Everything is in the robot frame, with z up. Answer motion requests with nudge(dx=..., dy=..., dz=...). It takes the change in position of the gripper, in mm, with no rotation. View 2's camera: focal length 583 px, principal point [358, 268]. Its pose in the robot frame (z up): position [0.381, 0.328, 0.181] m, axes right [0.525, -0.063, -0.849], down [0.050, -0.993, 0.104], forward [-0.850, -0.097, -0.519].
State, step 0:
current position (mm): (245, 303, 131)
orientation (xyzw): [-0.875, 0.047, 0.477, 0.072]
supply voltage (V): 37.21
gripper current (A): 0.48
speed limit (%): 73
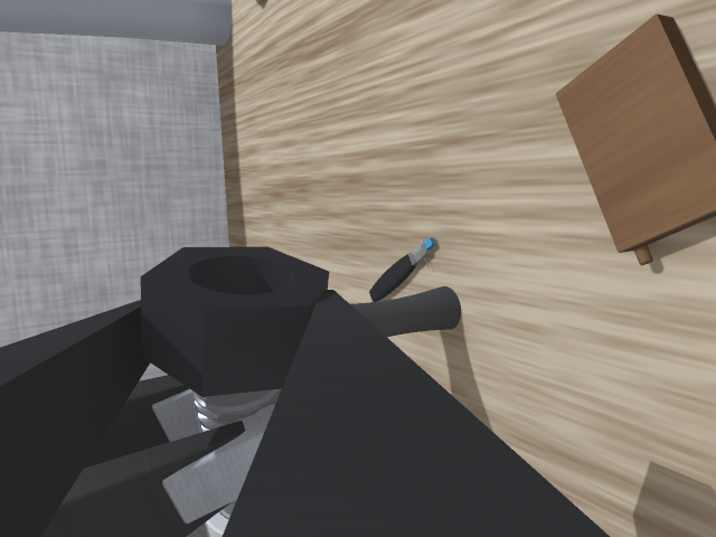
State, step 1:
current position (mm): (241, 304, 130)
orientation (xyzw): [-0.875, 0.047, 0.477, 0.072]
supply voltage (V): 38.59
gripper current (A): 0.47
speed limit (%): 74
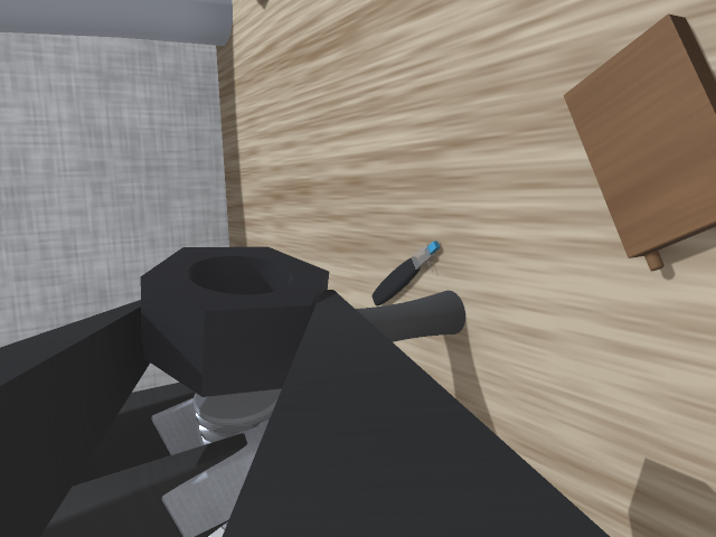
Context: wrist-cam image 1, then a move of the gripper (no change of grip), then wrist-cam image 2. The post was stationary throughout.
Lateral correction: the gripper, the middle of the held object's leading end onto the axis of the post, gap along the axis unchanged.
nudge(dx=1, dy=-1, dz=1)
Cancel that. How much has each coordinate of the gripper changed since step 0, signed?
(-4, 1, -1)
